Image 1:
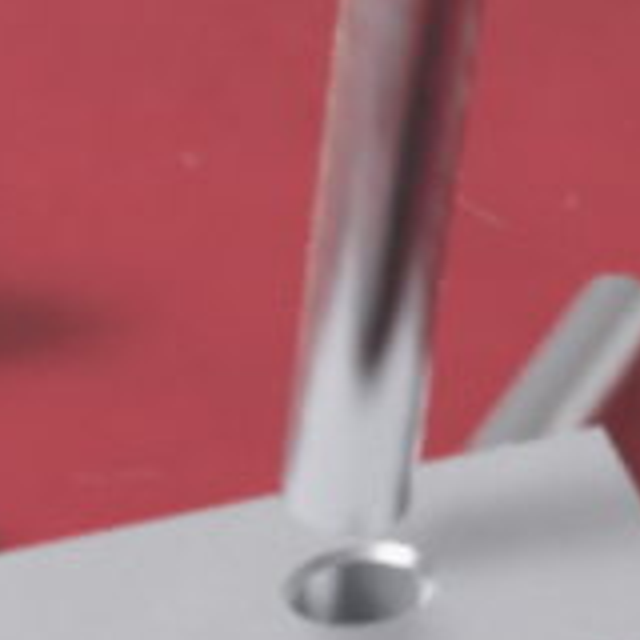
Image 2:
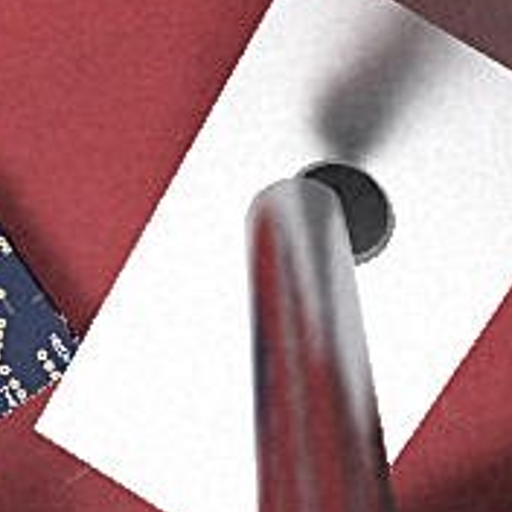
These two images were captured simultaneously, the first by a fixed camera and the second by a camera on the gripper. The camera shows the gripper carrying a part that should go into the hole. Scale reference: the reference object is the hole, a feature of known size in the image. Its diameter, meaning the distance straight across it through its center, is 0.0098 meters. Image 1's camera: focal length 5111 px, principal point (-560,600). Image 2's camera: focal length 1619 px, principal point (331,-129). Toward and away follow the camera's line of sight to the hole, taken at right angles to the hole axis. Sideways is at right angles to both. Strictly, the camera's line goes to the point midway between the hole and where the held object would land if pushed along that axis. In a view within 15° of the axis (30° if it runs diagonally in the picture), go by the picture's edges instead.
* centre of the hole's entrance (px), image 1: (359,585)
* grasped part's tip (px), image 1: (345,500)
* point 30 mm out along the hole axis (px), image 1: (309,228)
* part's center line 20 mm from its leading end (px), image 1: (372,297)
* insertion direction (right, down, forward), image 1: [0.21, 0.85, 0.49]
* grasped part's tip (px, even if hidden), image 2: (294,219)
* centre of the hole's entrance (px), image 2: (337,214)
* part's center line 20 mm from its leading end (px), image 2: (307,334)
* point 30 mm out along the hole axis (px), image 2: (249,391)
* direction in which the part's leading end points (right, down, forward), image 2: [-0.07, -0.26, 0.96]
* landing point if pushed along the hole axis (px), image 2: (308,193)
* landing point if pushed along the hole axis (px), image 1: (353,561)
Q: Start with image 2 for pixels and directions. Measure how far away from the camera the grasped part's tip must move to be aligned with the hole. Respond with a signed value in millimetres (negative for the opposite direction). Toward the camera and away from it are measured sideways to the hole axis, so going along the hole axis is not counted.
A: 0.5
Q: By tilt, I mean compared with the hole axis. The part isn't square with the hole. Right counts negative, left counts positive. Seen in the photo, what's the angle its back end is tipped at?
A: -16°
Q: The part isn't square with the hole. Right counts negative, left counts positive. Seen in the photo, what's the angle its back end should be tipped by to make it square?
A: 16°
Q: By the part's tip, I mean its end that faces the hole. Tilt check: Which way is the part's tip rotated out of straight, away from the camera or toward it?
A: The tip is rotated 9° away from the camera.
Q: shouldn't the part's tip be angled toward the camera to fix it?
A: yes
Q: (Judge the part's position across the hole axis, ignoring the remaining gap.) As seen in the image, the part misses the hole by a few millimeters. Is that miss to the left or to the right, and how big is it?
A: To the left, 3.4 mm
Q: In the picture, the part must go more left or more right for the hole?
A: More right
